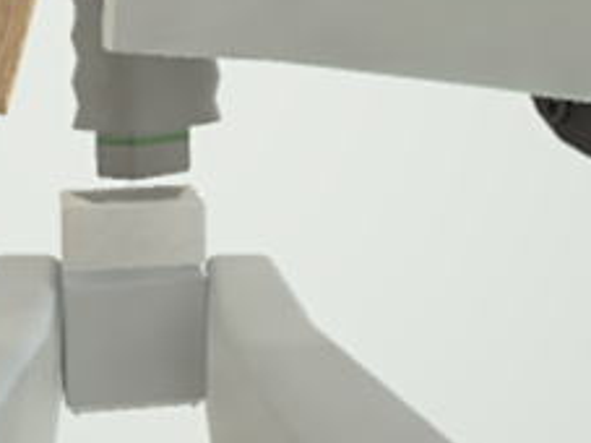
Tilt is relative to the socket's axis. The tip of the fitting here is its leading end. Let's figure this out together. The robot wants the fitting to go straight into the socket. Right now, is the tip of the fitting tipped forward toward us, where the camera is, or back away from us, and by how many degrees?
Forward toward us, 3 degrees.
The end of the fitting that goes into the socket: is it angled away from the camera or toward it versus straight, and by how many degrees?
Toward the camera, 3°
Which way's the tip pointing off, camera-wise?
Toward the camera.
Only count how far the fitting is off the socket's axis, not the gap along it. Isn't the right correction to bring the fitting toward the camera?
Yes
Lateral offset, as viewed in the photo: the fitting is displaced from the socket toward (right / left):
Right
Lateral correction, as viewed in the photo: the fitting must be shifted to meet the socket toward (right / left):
Left
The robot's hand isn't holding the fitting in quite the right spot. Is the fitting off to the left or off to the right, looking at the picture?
It's off to the right.
